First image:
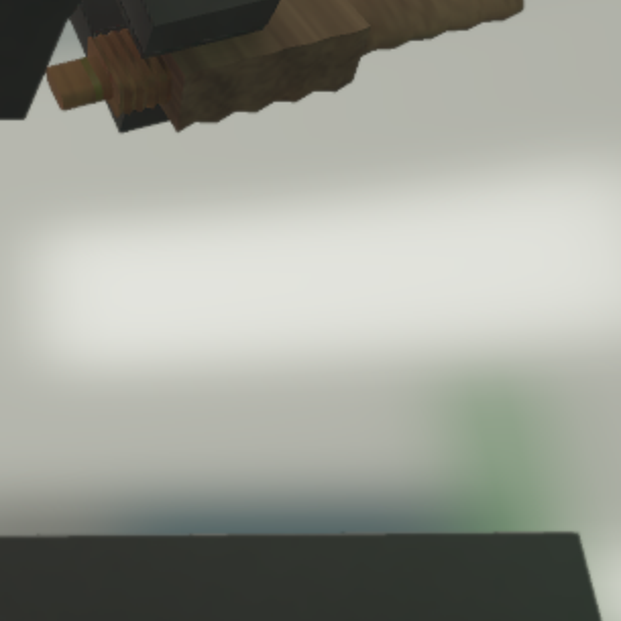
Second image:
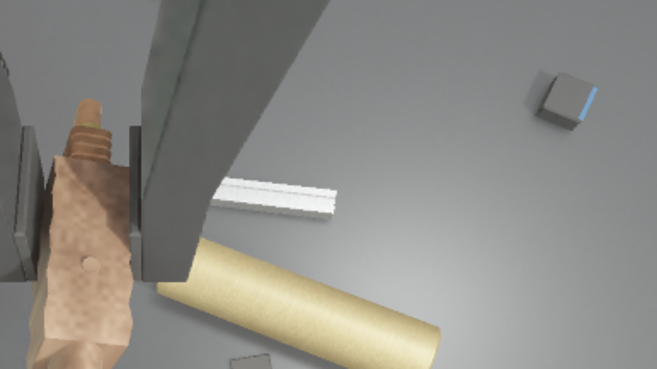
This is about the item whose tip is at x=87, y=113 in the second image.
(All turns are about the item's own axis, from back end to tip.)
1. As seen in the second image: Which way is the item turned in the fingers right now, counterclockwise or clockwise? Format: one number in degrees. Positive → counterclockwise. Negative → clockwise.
-15

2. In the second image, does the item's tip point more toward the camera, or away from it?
Away

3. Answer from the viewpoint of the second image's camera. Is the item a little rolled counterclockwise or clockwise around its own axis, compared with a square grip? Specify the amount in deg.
15° clockwise

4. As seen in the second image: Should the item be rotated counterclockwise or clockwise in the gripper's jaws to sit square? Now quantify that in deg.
15° counterclockwise

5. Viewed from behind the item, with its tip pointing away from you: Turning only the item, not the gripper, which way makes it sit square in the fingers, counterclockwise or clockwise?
Counterclockwise
